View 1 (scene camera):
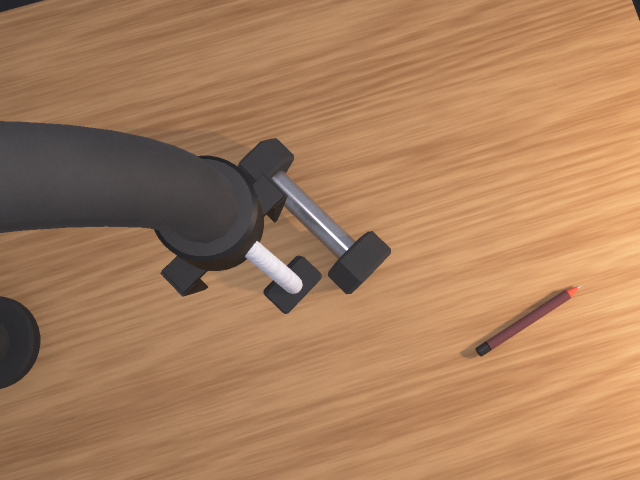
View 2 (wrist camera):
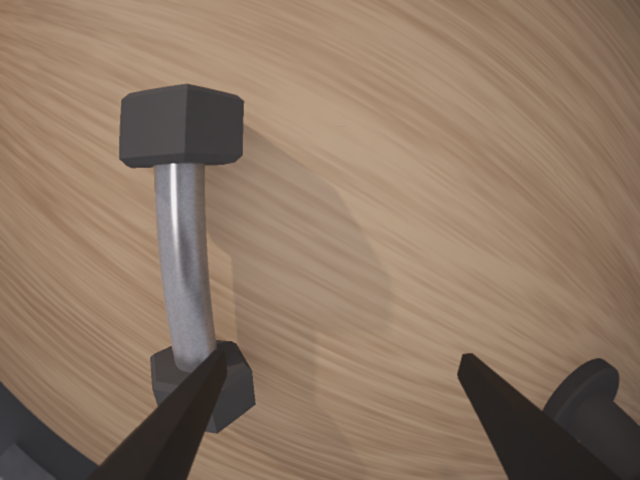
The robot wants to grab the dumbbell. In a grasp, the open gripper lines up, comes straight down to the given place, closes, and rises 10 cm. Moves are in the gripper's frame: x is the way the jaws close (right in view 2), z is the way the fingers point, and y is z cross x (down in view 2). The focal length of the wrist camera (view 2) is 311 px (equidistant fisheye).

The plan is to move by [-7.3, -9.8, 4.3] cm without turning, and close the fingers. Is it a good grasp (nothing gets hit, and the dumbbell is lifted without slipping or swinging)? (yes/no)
no

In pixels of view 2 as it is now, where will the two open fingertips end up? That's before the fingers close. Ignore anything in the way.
[113, 108] and [272, 92]

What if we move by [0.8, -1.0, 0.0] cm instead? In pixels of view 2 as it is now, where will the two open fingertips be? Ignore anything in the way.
[245, 339] and [483, 339]

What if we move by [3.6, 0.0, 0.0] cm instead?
[332, 368] and [536, 354]

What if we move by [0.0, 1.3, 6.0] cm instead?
[259, 319] and [412, 323]
